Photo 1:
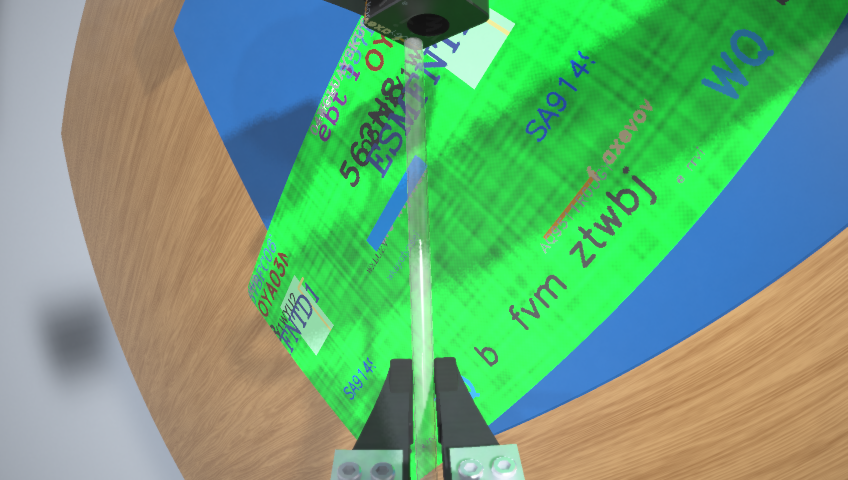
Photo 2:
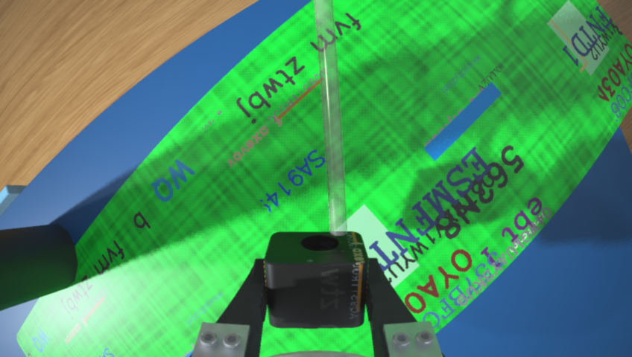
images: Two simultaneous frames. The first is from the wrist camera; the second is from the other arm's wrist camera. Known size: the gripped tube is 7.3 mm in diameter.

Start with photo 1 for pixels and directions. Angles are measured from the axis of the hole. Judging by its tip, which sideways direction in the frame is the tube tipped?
Left
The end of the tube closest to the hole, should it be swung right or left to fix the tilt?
It should be swung right.
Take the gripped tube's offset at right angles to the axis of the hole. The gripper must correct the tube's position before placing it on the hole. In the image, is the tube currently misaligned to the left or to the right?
To the left
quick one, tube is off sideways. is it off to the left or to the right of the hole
to the left
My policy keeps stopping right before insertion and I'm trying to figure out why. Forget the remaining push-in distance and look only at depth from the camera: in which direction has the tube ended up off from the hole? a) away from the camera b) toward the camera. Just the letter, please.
a
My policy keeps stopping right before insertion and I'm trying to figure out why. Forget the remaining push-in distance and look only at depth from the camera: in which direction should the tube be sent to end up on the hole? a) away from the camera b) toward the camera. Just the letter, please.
b
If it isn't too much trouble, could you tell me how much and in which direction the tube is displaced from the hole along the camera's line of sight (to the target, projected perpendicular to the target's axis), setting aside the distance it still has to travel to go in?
5.7 mm away from the camera
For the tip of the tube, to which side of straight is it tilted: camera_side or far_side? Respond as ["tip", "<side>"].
["tip", "far_side"]
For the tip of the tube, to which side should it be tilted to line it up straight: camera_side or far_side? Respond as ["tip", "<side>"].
["tip", "camera_side"]
